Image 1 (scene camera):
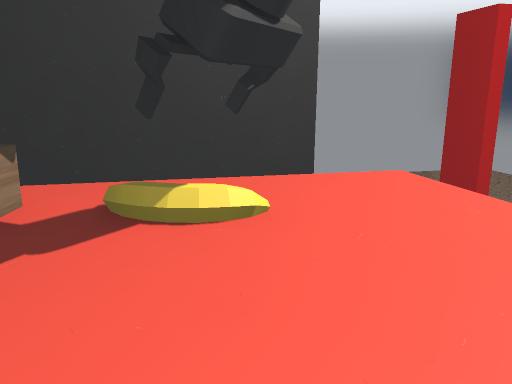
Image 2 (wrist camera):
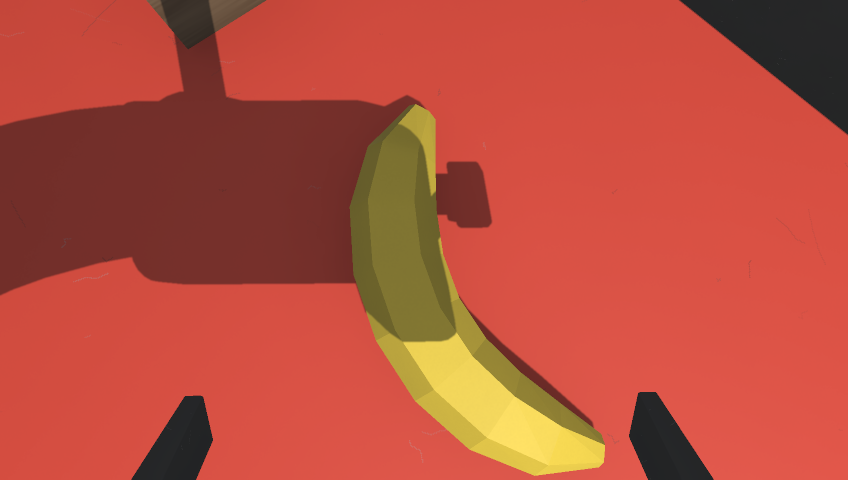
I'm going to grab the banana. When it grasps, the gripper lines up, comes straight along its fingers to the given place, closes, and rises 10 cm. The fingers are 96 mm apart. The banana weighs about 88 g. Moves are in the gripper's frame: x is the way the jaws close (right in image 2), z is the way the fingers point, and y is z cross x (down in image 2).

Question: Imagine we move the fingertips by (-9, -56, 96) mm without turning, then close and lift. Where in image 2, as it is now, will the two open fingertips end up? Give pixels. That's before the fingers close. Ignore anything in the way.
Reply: (246, 83) and (534, 81)

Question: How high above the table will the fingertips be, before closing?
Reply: 44 mm

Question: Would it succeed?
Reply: No.

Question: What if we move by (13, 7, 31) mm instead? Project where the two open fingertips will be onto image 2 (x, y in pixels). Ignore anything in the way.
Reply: (296, 357) and (637, 355)

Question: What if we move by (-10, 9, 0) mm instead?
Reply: (173, 447) and (586, 443)

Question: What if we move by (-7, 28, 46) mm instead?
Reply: (248, 379) and (548, 377)

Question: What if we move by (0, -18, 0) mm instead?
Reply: (194, 356) and (646, 353)
